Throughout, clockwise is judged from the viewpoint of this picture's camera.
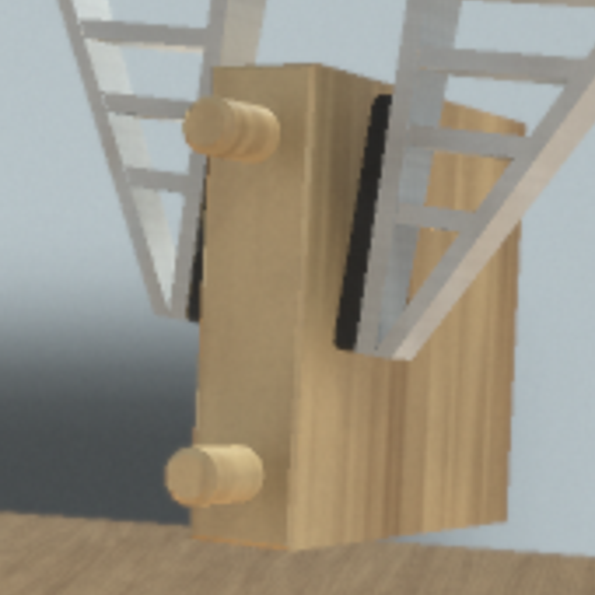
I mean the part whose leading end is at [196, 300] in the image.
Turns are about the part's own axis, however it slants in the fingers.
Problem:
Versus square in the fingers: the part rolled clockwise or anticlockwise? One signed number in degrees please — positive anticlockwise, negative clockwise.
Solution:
7
